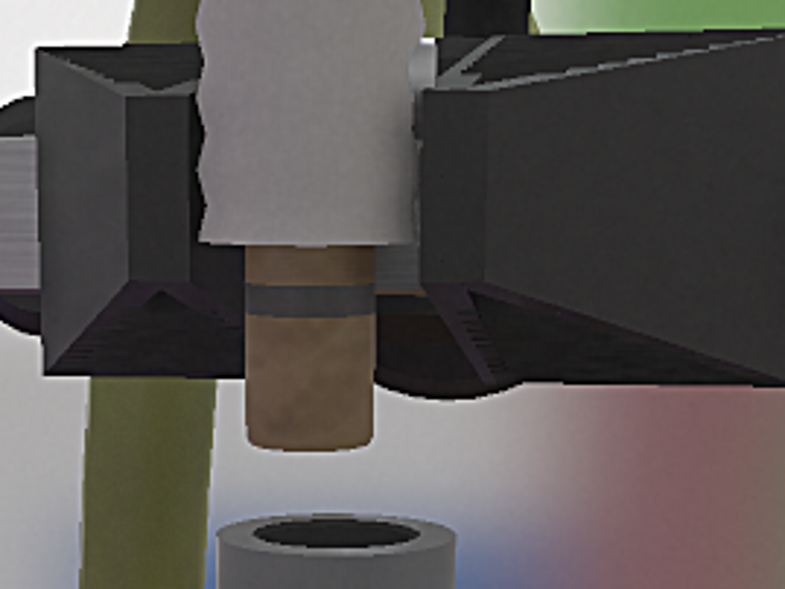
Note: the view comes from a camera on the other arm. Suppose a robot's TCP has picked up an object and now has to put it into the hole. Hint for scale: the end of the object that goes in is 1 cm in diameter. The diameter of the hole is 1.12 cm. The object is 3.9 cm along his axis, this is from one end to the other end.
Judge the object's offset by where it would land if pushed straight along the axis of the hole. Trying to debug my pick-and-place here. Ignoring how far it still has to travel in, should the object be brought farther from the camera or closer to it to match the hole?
Closer
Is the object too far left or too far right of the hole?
left
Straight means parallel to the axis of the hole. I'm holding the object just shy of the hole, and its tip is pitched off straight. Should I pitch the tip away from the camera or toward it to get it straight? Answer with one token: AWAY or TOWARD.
TOWARD
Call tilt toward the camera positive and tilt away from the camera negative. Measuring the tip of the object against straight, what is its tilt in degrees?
-3°
